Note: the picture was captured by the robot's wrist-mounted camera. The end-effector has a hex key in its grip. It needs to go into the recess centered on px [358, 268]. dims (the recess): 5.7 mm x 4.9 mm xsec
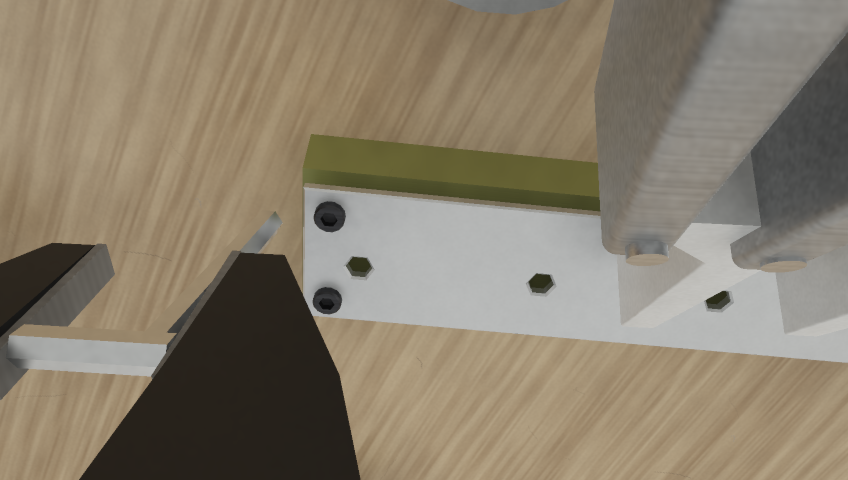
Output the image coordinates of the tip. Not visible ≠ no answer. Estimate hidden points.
(269, 221)
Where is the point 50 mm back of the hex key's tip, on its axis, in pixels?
(145, 362)
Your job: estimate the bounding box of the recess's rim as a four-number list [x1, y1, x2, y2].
[346, 258, 371, 278]
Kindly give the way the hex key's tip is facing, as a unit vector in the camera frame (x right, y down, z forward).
[0.07, -0.37, 0.93]
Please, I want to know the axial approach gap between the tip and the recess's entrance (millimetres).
3 mm
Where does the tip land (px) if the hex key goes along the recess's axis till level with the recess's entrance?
(273, 212)
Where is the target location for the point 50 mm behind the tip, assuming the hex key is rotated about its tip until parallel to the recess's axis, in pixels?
(180, 416)
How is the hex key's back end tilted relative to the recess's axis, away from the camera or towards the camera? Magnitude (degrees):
Towards, 8.1°
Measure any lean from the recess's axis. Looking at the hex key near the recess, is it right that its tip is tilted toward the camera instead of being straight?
No
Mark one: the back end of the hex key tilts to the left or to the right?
left
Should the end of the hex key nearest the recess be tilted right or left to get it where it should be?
left
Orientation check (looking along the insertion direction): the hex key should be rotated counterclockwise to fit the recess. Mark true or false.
False
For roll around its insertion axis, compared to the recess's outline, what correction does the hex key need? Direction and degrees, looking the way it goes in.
Clockwise 4.7°
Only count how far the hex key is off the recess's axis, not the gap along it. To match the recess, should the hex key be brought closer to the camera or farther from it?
Farther
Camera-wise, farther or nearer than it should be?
Nearer
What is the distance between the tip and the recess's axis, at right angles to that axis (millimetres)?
21 mm
